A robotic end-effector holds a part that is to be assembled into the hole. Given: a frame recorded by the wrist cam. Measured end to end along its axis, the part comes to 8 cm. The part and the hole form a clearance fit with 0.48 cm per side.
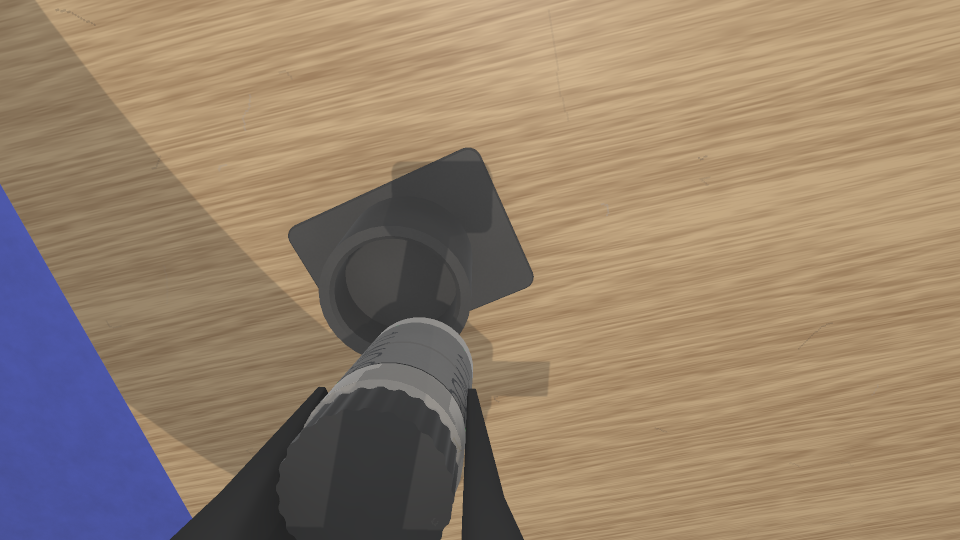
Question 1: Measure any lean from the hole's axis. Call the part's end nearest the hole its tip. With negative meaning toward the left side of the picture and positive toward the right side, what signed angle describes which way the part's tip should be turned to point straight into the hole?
-5°
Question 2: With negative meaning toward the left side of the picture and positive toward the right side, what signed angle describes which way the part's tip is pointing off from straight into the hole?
+5°
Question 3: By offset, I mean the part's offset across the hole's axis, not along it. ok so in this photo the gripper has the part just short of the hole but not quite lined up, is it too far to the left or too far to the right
too far to the right
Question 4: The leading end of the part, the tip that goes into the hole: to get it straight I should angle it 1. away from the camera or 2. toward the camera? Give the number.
2
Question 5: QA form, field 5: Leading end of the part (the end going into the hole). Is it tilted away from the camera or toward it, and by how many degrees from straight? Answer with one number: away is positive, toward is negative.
14°
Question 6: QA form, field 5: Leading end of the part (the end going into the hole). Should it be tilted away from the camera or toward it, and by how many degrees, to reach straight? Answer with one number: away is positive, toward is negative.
-14°
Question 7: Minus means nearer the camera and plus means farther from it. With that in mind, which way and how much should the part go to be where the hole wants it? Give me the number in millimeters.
-11 mm
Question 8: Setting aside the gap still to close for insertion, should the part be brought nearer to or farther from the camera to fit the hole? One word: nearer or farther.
nearer
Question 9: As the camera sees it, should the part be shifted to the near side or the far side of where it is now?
the near side
